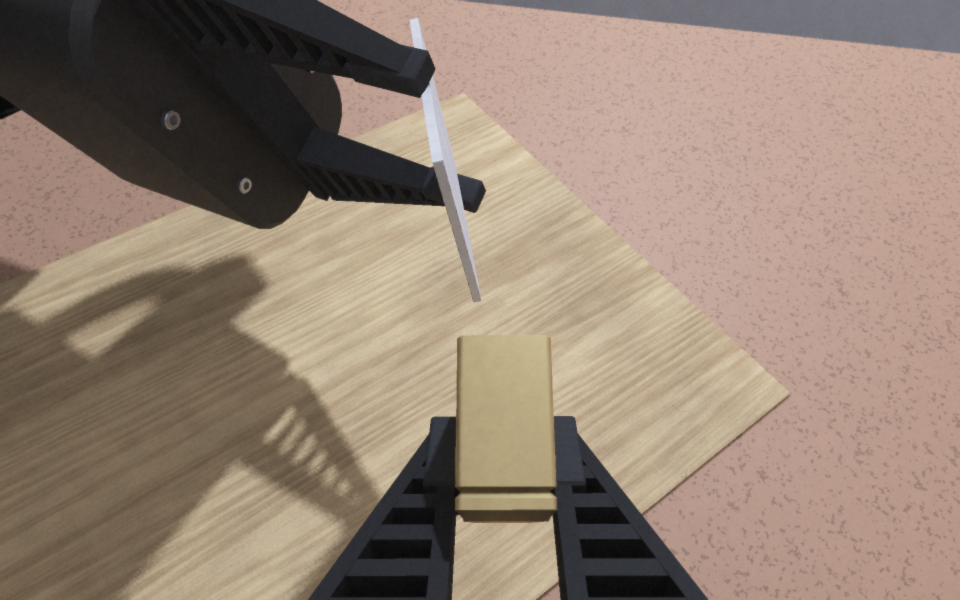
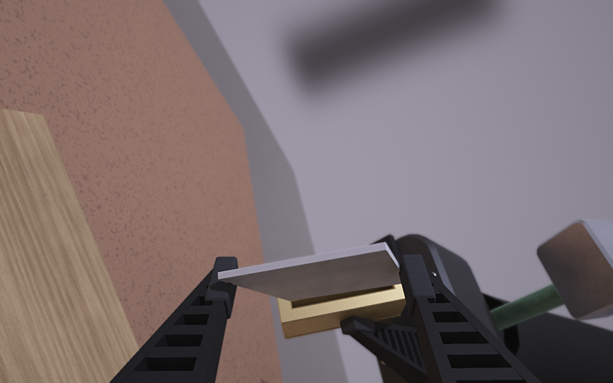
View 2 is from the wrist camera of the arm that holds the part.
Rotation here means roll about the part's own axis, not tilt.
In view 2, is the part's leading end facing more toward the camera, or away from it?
away
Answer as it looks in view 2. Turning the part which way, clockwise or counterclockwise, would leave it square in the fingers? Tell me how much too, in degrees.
6° clockwise
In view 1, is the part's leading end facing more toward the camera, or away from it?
toward
